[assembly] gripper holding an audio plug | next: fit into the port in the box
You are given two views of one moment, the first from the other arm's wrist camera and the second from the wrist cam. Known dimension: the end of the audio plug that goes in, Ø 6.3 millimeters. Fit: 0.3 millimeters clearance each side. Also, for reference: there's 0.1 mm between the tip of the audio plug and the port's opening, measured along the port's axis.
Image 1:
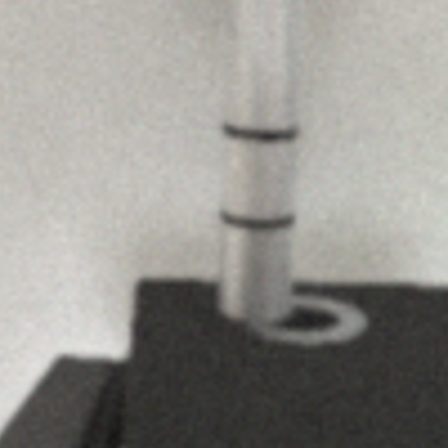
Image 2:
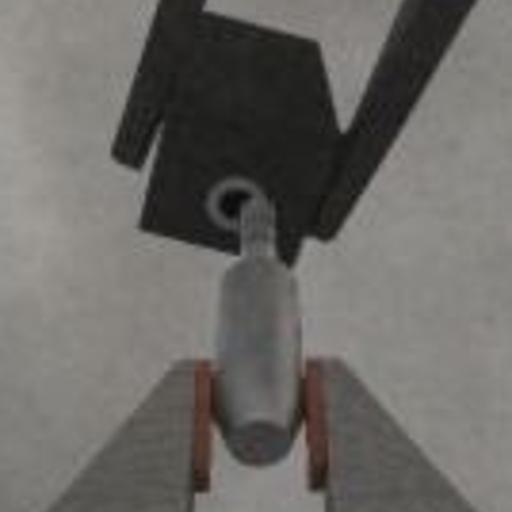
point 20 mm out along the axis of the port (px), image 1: (311, 95)
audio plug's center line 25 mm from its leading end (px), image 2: (258, 274)
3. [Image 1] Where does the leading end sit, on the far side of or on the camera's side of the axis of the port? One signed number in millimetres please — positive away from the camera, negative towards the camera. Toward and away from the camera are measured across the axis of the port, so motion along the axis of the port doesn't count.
-0.5
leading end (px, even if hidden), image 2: (257, 209)
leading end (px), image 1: (255, 317)
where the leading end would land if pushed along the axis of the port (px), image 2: (257, 209)
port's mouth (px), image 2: (236, 204)
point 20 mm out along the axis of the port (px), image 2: (234, 254)
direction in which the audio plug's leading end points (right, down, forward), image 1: [-0.08, 0.91, 0.40]
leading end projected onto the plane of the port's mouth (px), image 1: (255, 319)
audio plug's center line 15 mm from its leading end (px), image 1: (259, 151)
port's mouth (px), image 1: (302, 319)
